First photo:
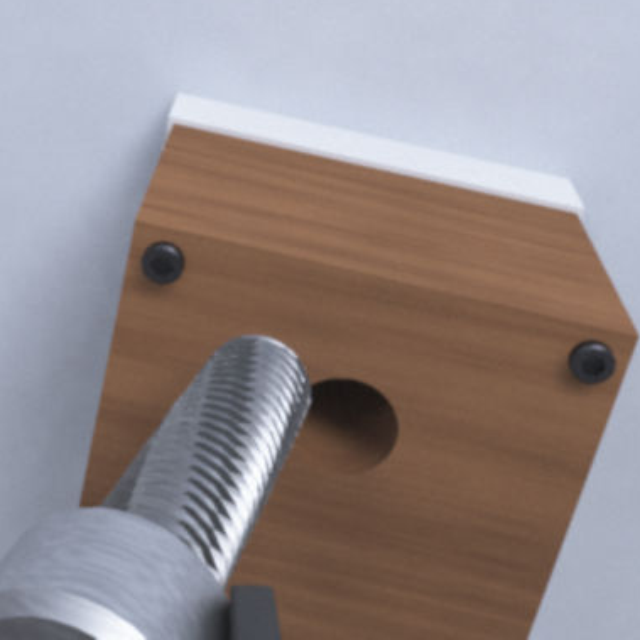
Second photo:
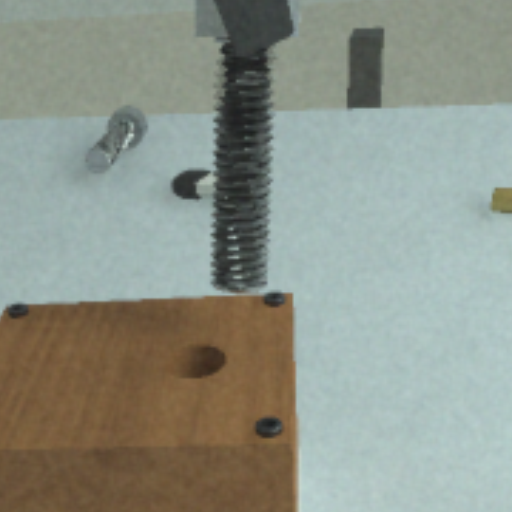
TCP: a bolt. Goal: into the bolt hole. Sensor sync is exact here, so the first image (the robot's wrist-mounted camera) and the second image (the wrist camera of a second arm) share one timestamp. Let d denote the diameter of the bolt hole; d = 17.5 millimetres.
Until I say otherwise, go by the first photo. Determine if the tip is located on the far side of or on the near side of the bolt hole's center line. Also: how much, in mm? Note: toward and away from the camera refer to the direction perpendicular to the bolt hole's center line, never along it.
14.9 mm to the near side

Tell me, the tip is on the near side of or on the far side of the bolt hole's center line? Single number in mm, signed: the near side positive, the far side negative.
14.9

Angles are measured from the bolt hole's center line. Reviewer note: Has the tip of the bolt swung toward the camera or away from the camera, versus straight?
The tip has swung 7° away from the camera.

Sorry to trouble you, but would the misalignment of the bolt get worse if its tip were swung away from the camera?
Yes

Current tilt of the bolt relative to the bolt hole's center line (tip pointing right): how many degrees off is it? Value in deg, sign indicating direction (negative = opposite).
10

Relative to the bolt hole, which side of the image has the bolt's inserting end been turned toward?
Right

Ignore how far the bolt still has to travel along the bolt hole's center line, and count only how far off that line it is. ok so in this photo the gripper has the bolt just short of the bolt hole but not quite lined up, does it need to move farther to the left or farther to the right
farther to the right

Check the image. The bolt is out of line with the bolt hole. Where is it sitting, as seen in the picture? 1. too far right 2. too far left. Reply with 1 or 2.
2
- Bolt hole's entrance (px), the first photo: (341, 427)
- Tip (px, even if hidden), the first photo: (258, 385)
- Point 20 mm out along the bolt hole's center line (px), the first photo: (343, 505)
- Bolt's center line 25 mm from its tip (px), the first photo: (211, 463)
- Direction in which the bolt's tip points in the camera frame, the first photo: [0.31, -0.19, 0.93]
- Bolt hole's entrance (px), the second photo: (194, 361)
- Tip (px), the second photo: (238, 285)
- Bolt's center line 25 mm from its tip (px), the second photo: (241, 189)
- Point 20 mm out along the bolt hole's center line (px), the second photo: (186, 294)
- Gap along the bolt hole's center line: 14.3 mm
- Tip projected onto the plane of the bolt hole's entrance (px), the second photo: (242, 331)
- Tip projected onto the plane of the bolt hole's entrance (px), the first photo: (263, 337)
